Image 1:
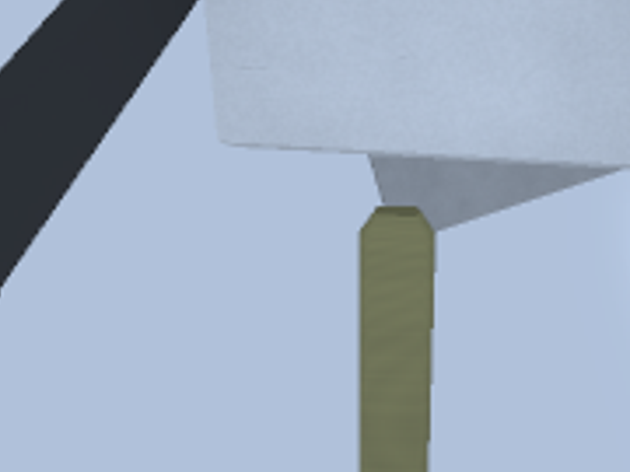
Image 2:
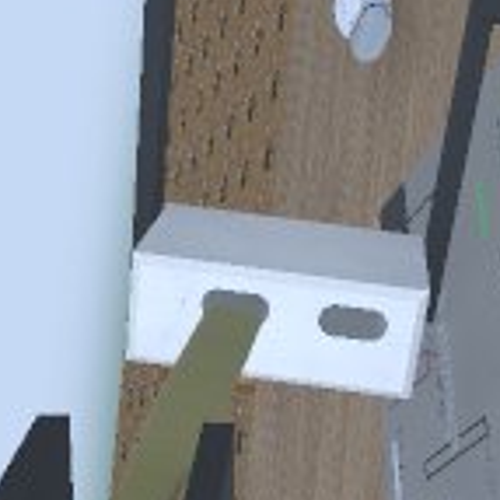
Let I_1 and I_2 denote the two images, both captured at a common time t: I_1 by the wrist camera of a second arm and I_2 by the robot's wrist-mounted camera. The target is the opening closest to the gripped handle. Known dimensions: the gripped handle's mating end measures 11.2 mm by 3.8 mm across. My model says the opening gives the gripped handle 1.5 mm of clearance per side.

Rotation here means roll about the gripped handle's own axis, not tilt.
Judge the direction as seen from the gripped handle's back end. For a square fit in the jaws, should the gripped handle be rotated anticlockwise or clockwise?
Anticlockwise

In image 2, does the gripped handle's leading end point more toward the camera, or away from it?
Away
